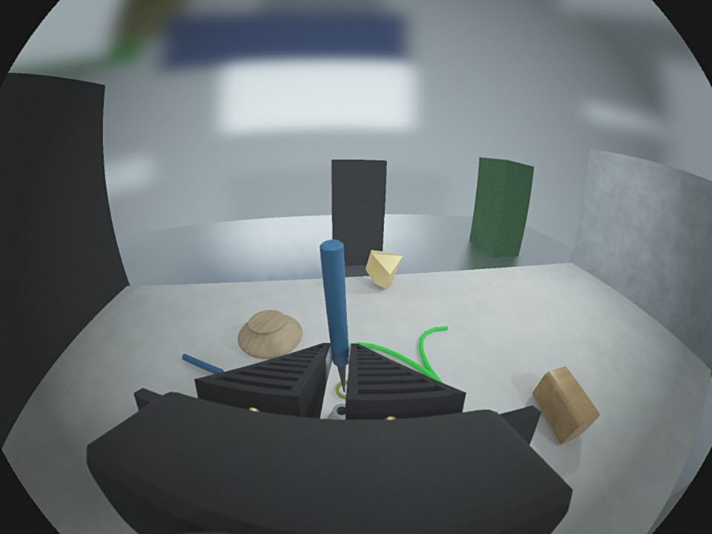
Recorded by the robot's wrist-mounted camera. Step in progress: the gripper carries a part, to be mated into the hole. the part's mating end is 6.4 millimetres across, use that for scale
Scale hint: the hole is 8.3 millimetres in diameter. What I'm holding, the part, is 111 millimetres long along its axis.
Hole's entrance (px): (341, 410)
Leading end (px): (344, 391)
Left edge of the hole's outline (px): (336, 410)
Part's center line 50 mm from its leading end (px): (339, 344)
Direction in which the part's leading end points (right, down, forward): [0.02, 0.87, 0.49]
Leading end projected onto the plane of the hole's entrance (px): (344, 409)
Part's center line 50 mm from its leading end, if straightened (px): (343, 339)
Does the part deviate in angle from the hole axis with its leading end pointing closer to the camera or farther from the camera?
Farther
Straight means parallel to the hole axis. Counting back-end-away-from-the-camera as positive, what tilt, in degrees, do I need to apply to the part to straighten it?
5 degrees
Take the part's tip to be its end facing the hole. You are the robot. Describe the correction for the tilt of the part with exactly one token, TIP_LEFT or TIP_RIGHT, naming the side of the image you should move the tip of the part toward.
TIP_LEFT
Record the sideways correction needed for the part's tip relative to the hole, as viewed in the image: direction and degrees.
Left, 2°
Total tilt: 5°
